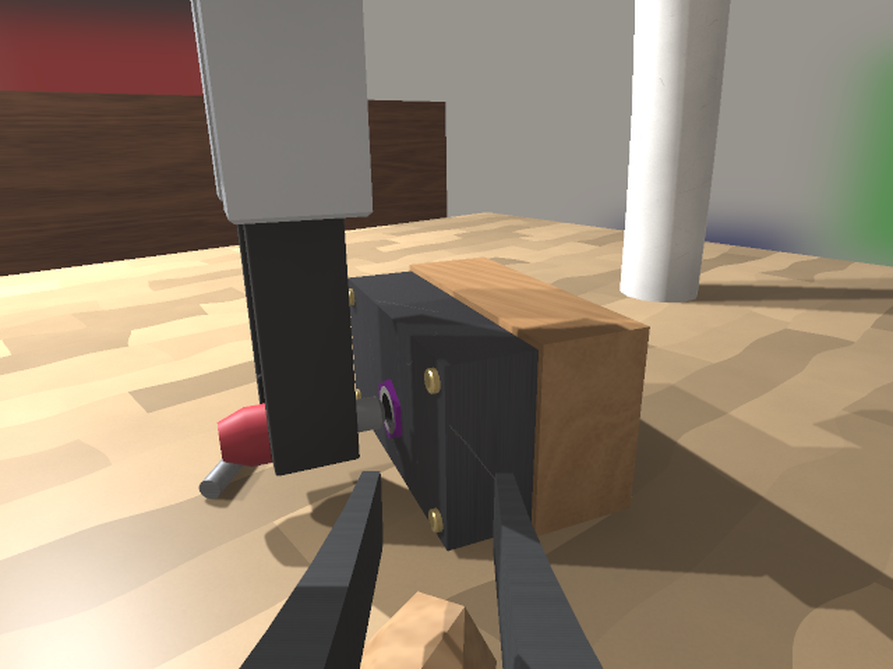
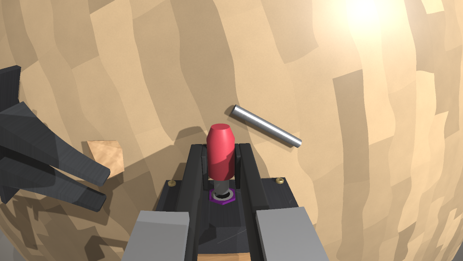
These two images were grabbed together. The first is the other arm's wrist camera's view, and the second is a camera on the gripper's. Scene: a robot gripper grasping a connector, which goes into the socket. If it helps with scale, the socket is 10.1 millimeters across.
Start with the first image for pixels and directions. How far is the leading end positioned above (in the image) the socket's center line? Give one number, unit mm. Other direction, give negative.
0.0
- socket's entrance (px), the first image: (387, 410)
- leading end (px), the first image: (382, 411)
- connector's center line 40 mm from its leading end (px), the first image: (239, 438)
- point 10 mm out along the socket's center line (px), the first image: (354, 416)
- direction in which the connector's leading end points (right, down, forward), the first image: [0.92, -0.13, 0.36]
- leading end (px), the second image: (221, 191)
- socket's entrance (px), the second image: (222, 193)
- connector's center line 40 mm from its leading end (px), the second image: (220, 134)
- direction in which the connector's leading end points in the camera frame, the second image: [0.00, 0.94, 0.35]
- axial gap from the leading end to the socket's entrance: 1.7 mm
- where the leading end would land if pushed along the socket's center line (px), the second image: (221, 194)
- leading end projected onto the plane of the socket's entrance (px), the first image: (387, 410)
